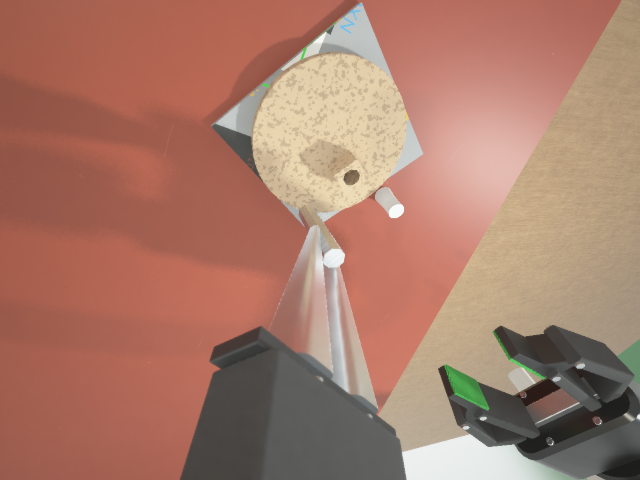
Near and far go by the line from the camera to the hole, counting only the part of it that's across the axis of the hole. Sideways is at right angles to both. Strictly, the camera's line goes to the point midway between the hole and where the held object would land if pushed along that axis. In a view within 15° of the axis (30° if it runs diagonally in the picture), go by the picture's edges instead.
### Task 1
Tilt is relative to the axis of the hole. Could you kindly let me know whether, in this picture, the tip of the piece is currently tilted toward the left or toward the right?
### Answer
The tip is tilted toward the left.
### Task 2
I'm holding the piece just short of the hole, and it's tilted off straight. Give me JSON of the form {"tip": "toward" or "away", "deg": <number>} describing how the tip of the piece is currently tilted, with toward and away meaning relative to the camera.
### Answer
{"tip": "away", "deg": 10}
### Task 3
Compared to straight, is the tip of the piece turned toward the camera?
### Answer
No
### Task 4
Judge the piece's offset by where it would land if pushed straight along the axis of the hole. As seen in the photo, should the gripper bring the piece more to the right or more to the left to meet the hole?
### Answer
It should bring it more to the right.
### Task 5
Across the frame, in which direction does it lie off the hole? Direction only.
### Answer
left
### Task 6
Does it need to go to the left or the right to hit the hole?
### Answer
right
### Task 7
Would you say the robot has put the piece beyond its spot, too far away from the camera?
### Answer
Yes
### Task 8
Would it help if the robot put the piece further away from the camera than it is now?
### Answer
No
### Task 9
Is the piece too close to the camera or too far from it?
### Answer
Too far
